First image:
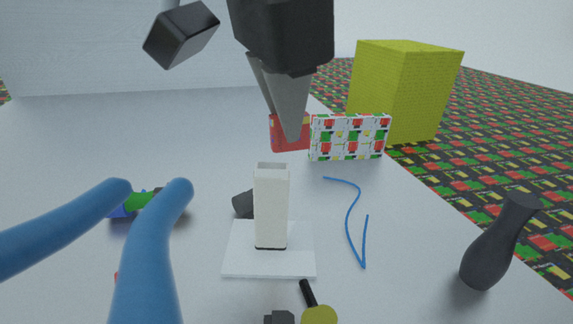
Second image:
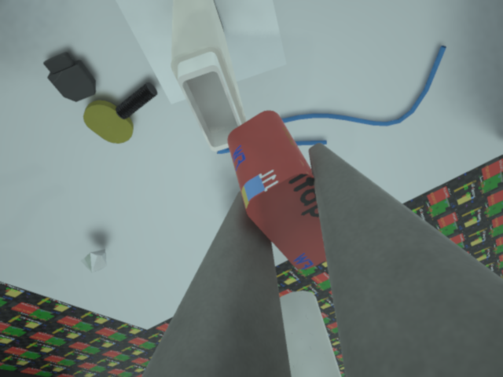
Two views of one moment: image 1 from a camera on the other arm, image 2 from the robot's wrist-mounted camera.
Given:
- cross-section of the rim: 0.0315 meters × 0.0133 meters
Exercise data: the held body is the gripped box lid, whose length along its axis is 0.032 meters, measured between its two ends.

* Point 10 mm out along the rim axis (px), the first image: [271, 156]
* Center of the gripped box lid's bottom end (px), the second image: [273, 159]
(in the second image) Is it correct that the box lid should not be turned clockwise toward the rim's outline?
No
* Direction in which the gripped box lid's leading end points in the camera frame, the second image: [-0.20, -0.63, 0.75]
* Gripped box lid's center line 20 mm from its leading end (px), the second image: [290, 197]
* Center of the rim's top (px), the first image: [271, 165]
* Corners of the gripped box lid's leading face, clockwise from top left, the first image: [269, 146], [305, 141], [311, 148], [273, 153]
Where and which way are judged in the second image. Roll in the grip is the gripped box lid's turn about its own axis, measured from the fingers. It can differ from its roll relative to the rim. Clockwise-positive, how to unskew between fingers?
-8.2°
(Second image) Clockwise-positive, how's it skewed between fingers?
+8.2°
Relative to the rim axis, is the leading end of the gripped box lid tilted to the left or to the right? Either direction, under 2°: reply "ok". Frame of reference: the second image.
Left
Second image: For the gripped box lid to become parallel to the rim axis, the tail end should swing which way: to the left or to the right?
Left
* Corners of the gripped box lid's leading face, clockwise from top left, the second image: [221, 136], [272, 104], [317, 179], [274, 203]
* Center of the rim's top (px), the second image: [214, 112]
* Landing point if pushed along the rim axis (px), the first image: [289, 158]
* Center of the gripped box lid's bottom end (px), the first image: [290, 147]
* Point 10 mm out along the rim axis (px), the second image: [216, 130]
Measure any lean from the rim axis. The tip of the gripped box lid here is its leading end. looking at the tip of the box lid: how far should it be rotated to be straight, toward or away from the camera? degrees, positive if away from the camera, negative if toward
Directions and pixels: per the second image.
-4.5°
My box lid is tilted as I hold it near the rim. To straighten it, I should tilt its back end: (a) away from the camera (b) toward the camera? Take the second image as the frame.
a
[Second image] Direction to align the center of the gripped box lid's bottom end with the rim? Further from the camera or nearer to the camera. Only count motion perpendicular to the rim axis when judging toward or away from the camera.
Nearer
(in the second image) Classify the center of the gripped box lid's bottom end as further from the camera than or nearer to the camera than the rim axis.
Further
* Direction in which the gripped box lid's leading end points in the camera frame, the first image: [0.03, 0.89, 0.46]
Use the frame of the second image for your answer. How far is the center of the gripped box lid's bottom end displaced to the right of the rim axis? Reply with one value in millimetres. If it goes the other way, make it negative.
15.9
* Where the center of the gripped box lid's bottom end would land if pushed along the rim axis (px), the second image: [266, 137]
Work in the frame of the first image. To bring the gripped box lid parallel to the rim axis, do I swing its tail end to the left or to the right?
Right
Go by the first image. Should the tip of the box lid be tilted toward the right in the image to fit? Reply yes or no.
no
